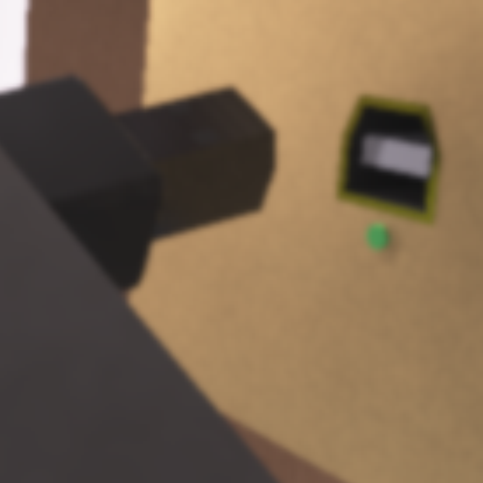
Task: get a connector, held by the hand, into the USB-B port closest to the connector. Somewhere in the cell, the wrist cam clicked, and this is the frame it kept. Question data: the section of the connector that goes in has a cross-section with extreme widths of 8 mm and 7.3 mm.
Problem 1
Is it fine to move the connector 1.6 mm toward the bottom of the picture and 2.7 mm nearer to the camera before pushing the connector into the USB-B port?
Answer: No. Tilt the connector's back end 11° toward the top of the picture and 7° nearer to the camera, pivoting on its tip. Roll it 30° anticlockwise, as seen from its back end. Then make that move, and slide it straight in.
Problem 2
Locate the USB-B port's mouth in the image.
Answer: (388,155)
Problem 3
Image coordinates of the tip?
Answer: (245,142)
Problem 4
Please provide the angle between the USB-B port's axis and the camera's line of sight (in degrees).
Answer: 43
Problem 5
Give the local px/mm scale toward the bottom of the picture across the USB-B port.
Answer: 12.6
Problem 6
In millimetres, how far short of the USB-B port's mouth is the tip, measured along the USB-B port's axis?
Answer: 11.9 mm
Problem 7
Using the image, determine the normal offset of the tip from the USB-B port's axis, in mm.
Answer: 3.1
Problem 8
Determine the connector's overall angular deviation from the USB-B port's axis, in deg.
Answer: 12
